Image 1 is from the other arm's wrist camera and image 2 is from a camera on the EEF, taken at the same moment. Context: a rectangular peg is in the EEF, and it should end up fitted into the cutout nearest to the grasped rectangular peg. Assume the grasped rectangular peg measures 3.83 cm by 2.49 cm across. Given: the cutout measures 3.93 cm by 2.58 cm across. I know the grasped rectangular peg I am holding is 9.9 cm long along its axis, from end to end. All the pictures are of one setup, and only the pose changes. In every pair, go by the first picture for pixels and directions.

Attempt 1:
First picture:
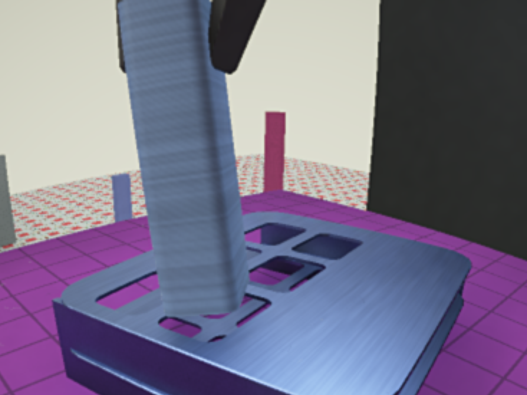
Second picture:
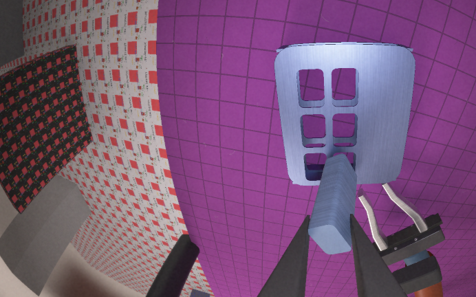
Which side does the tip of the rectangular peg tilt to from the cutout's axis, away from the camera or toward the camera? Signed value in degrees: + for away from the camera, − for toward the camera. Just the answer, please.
-6
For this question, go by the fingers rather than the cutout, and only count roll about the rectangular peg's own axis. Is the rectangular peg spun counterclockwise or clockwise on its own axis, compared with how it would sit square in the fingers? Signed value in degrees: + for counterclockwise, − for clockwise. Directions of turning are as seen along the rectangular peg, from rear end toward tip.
27
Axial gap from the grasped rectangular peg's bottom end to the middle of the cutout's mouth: 5.5 mm

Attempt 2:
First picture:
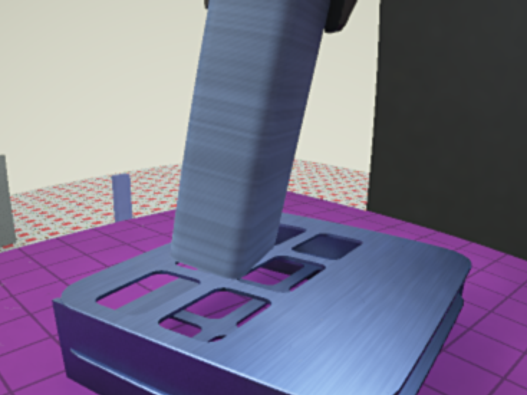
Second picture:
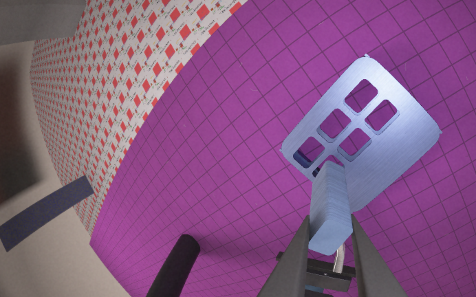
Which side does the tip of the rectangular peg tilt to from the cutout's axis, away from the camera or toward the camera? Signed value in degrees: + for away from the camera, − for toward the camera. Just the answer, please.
5
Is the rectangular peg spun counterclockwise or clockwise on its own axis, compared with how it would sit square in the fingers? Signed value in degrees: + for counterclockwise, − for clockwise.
-31
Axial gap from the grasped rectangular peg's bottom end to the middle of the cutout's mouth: 22.2 mm
